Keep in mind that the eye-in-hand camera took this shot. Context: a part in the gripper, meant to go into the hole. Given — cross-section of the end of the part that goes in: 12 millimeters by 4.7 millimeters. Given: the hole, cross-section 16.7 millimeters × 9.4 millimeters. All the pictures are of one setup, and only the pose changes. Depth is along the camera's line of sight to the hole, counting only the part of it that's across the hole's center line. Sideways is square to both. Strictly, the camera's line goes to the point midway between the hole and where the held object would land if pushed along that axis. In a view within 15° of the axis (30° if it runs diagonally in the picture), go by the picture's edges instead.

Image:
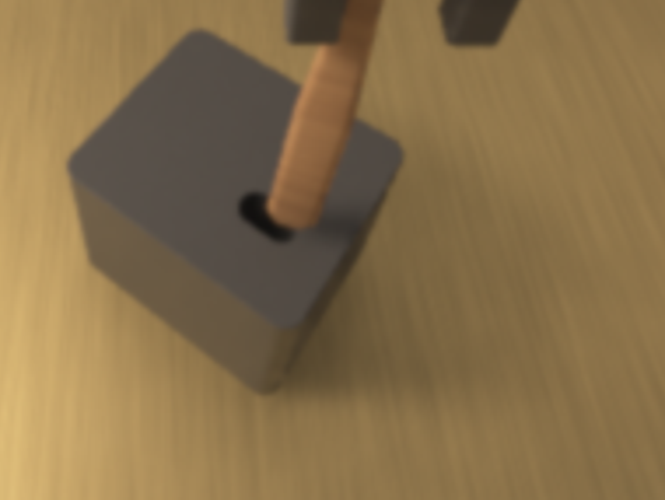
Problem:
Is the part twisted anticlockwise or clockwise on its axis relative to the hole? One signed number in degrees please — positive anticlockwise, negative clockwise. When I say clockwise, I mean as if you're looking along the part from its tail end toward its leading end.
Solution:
19
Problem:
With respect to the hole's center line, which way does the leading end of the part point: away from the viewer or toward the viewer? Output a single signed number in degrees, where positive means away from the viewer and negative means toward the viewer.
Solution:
-6

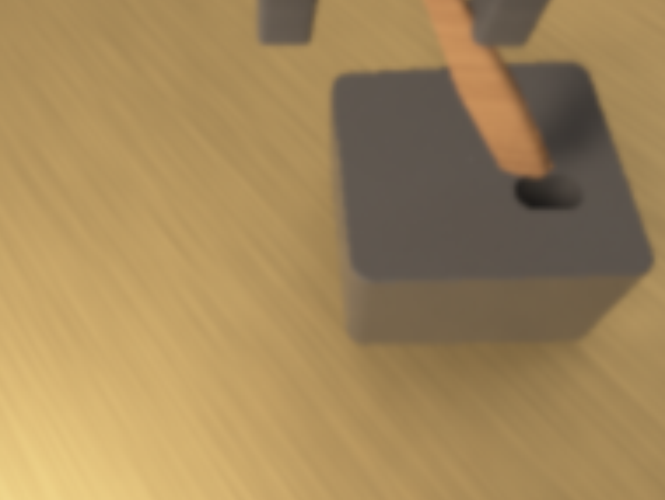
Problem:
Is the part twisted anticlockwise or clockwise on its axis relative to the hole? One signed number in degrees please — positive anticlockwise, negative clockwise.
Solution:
-20
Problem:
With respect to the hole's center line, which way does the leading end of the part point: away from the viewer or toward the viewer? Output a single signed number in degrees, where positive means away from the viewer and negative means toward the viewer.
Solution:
14

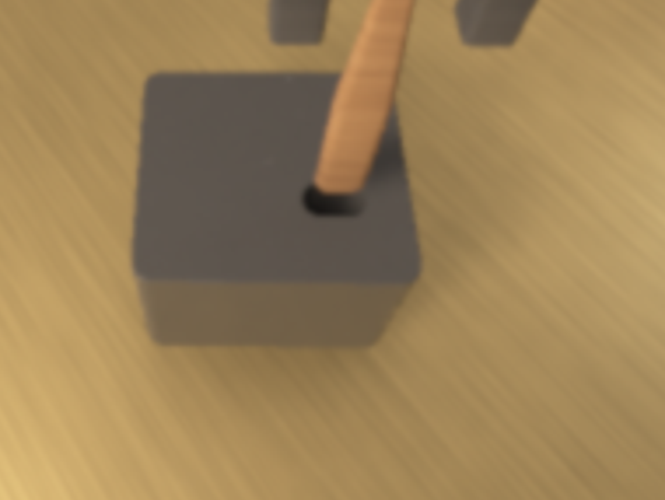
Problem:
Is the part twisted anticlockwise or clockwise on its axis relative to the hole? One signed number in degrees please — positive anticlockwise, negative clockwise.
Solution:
0
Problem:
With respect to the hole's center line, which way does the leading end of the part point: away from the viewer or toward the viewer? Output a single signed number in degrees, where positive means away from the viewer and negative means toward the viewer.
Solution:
0

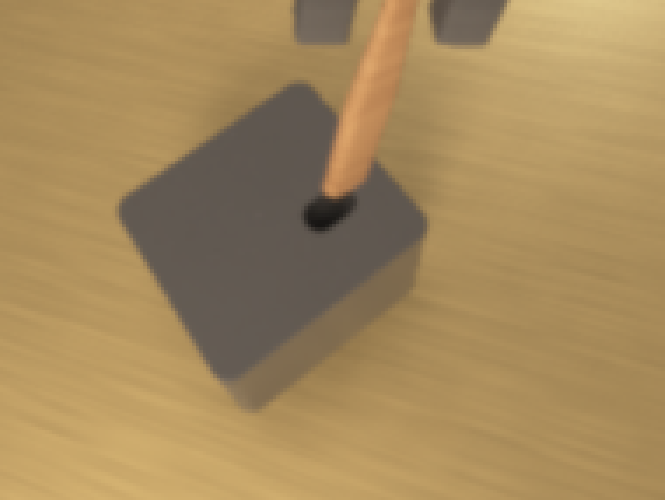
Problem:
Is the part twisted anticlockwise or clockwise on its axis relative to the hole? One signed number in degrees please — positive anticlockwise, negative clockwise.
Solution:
-5
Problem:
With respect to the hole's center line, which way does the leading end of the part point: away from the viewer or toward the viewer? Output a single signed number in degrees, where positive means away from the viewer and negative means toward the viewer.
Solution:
-4

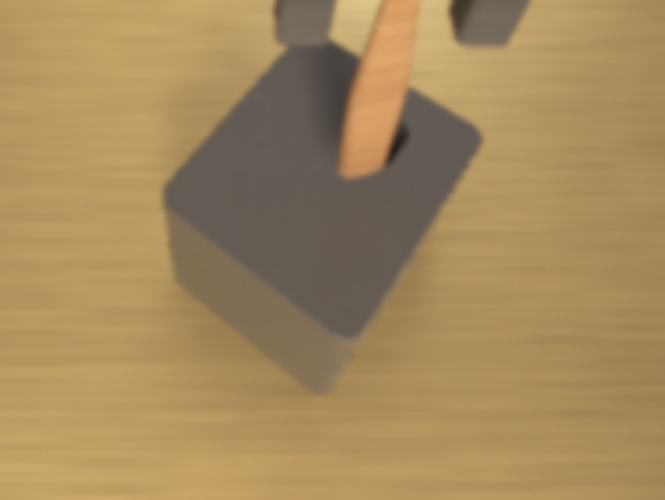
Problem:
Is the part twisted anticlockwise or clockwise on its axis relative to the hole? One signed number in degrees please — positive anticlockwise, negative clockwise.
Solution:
-40
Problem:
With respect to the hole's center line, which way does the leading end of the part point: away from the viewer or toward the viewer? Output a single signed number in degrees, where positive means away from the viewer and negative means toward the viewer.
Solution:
5

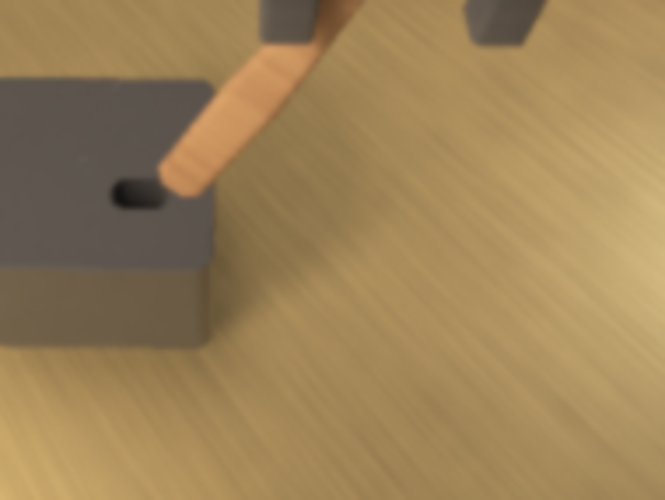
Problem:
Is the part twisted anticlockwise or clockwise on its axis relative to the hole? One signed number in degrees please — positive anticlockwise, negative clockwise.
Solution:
-23
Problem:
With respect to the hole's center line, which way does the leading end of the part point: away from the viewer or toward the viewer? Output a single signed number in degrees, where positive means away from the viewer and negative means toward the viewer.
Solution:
6

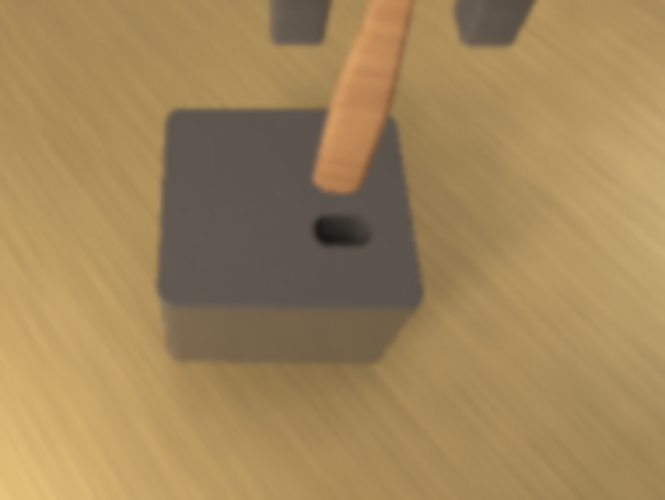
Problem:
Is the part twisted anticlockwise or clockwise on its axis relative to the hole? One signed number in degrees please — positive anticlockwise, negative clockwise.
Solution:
-5
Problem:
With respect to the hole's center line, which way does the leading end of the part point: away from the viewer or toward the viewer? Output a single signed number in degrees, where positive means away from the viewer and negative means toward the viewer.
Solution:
0

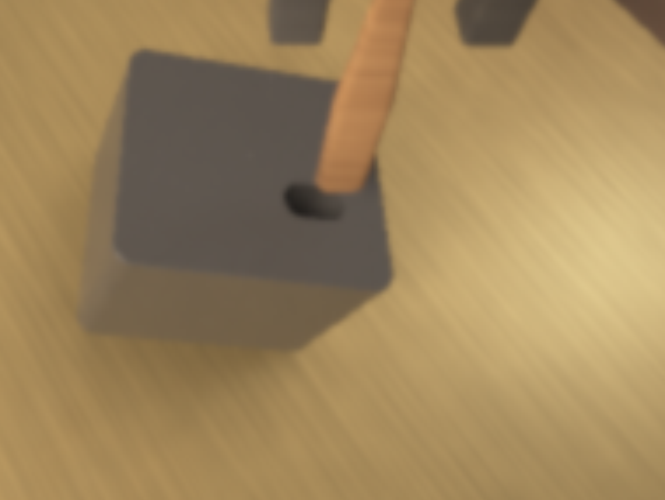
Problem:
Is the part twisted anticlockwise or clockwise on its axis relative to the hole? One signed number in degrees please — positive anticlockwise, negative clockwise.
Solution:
0
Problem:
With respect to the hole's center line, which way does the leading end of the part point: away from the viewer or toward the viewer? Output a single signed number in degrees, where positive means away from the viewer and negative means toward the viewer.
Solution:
11
